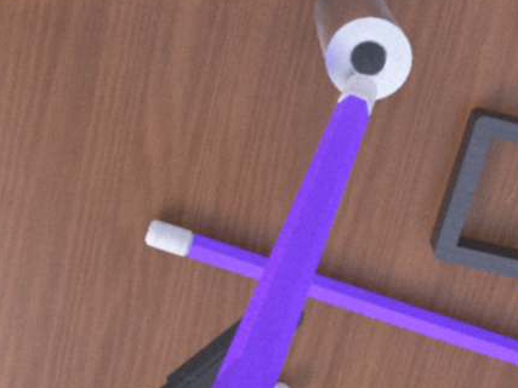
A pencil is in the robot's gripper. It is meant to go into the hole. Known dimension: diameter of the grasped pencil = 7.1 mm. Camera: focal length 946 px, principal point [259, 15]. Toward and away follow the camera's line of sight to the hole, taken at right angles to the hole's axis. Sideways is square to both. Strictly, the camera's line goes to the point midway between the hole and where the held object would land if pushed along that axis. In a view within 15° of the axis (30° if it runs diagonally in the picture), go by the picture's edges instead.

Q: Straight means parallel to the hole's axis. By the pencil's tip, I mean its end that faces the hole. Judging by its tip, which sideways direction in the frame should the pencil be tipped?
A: Left

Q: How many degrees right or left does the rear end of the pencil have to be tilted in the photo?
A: 15° right.

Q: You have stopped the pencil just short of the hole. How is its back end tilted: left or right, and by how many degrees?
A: Left, 15°

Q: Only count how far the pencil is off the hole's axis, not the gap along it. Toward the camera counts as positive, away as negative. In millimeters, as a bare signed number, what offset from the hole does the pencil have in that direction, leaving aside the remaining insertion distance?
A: -4.9

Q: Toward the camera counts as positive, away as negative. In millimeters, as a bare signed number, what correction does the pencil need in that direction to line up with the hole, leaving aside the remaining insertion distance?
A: 4.9

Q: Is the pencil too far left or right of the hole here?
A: left
